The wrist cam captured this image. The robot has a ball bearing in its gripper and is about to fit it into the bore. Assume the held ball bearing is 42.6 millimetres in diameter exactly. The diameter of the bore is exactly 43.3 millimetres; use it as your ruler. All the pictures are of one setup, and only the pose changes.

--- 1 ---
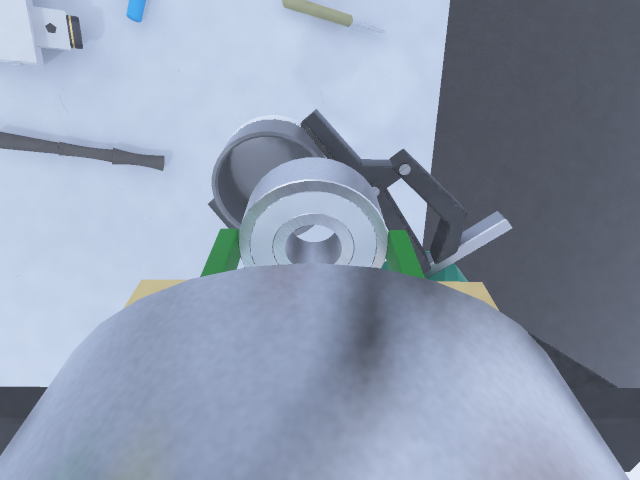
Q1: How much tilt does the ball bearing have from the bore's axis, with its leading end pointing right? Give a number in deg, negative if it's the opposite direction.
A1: 0
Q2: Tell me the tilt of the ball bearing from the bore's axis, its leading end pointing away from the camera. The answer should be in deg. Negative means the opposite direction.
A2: 0
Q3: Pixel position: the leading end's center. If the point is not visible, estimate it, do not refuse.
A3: (313, 221)
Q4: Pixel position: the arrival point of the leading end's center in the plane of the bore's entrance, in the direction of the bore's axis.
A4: (314, 178)

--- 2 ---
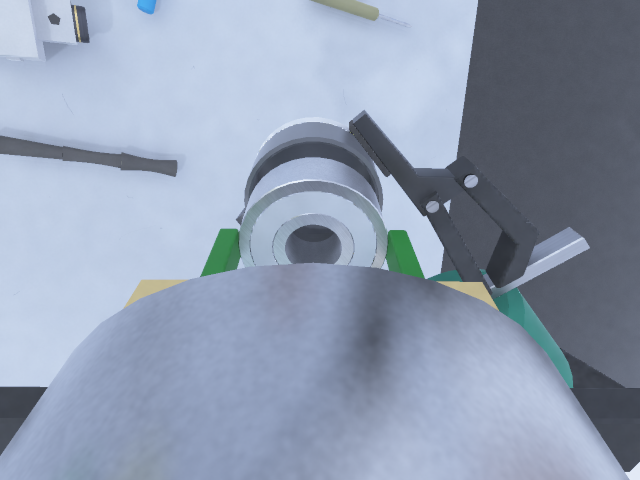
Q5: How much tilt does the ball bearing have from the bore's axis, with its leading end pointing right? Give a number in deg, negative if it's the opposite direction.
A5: 0
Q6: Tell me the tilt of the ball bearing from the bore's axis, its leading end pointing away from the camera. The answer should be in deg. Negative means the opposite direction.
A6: 0
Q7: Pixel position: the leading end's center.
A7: (313, 221)
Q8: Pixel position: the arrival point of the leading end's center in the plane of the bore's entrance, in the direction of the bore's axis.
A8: (313, 205)

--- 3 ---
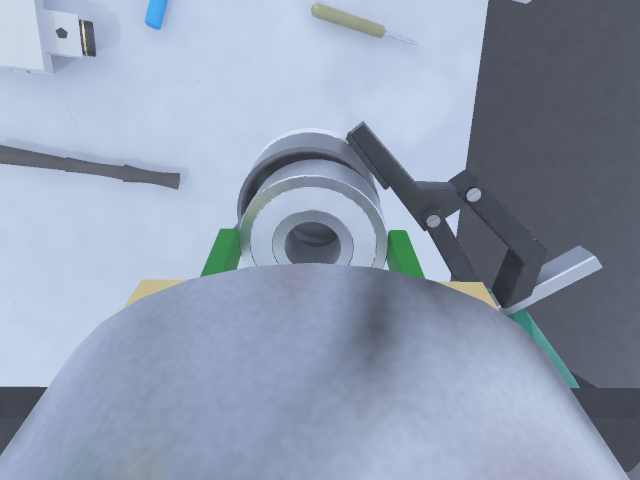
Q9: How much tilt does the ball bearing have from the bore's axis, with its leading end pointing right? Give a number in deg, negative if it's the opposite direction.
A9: 3
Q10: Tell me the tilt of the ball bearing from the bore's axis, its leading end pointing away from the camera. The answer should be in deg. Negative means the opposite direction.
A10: 3
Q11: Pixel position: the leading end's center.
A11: (316, 224)
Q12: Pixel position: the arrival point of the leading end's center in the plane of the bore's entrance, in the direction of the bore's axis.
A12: (316, 218)

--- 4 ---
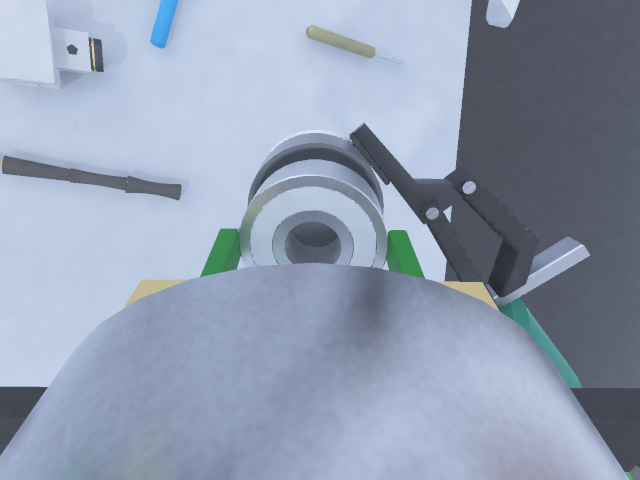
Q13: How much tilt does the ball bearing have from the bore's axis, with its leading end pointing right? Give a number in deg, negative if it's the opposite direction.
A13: 3
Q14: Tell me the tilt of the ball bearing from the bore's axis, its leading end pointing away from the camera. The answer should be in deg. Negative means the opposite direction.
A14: 0
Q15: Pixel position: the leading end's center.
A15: (315, 225)
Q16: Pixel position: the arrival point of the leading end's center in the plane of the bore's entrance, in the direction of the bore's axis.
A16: (315, 211)

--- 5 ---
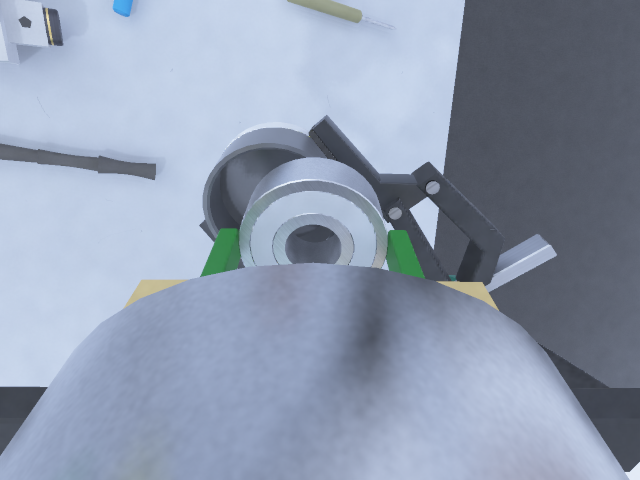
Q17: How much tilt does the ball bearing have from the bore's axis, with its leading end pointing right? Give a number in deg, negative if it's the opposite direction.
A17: 1
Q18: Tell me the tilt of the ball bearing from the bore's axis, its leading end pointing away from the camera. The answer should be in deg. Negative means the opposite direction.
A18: 0
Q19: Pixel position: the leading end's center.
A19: (314, 221)
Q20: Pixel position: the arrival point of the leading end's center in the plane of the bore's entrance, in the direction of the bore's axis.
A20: (314, 209)

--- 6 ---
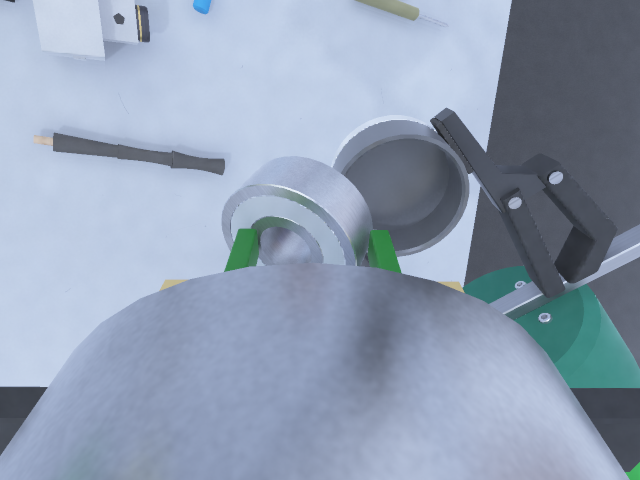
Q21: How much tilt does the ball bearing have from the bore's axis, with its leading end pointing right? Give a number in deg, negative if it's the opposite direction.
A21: 24
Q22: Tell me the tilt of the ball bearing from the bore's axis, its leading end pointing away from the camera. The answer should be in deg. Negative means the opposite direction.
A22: -3
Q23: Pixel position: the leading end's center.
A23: (307, 218)
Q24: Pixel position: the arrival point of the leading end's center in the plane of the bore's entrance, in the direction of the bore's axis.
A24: (308, 198)
